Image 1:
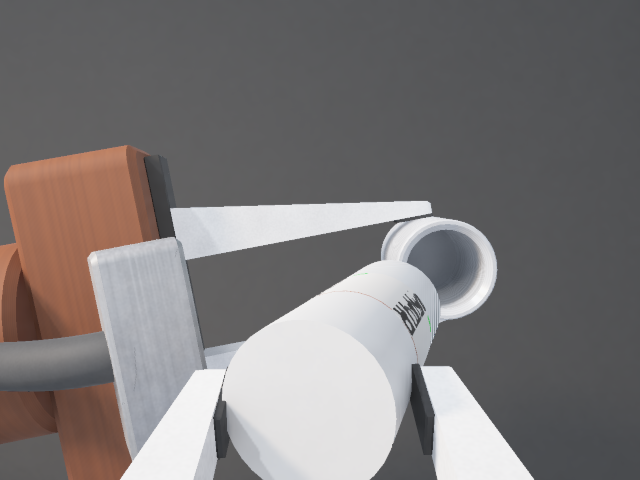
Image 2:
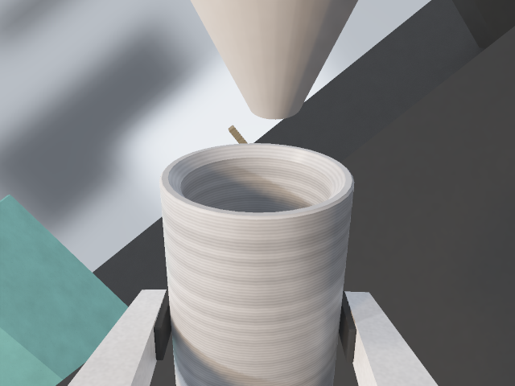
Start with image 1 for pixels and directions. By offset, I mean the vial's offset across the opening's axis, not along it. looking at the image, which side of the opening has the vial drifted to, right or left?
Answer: left

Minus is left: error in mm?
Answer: -17 mm

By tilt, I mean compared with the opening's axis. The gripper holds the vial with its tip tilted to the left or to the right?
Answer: The tip is tilted to the right.

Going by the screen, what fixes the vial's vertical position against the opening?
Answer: Bring it higher
